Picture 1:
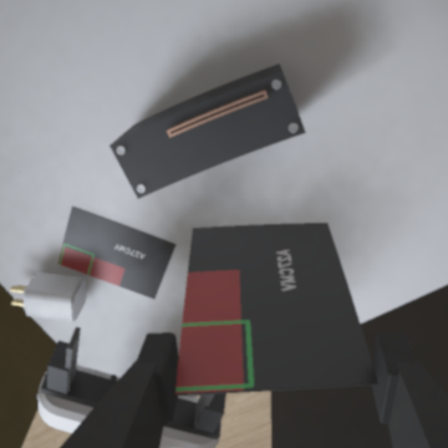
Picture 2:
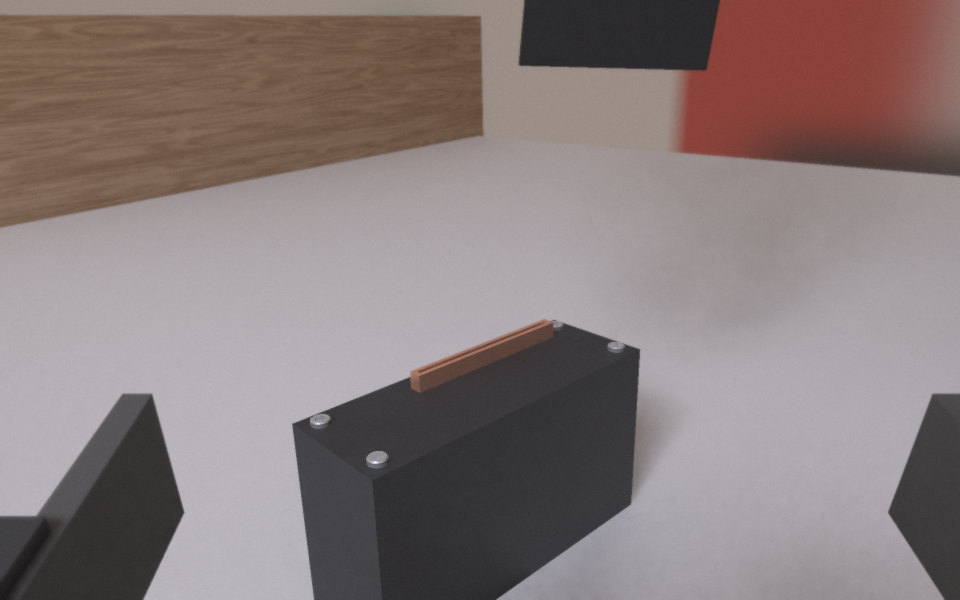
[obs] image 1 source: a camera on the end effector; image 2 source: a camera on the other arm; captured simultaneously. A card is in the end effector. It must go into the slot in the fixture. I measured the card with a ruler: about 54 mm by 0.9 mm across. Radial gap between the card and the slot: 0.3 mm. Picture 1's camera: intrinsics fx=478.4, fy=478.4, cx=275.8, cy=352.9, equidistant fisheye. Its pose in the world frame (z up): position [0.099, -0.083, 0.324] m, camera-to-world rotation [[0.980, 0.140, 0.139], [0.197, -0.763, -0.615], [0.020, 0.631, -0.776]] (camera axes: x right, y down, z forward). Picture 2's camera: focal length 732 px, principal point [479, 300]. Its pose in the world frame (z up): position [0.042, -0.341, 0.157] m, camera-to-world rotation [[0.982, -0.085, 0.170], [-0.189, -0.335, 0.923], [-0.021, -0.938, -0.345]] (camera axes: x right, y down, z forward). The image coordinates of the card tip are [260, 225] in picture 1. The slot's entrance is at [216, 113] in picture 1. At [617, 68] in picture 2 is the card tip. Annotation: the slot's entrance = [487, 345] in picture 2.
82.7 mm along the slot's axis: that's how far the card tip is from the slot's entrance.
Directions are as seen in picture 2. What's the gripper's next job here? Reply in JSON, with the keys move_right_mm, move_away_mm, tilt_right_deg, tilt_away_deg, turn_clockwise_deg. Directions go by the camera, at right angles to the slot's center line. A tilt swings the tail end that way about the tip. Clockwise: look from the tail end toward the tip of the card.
{"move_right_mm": -35.2, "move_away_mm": 16.5, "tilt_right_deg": -6, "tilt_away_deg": 4, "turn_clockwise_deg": -21}
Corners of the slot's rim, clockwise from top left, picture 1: [171, 131], [262, 94], [263, 96], [172, 133]
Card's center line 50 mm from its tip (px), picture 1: [268, 303]
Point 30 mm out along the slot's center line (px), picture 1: [210, 124]
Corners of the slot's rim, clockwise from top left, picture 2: [419, 370], [542, 321], [545, 323], [422, 371]
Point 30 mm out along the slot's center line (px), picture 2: [485, 252]
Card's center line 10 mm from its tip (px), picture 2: [623, 25]
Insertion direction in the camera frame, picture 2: [0.02, 0.94, 0.34]
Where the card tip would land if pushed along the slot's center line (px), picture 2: [604, 370]
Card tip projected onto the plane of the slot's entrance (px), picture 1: [261, 166]
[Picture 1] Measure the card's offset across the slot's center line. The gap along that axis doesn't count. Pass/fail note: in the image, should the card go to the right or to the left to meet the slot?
To the left
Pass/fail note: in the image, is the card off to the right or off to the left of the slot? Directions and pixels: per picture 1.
Off to the right
